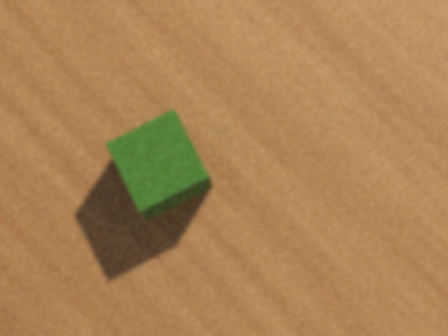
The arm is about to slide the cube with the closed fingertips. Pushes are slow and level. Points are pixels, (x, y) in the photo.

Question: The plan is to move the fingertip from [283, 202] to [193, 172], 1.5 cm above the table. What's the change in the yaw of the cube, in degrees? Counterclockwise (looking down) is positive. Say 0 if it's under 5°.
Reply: 0

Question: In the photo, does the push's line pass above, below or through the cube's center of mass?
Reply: Through it

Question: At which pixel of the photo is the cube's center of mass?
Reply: [159, 165]
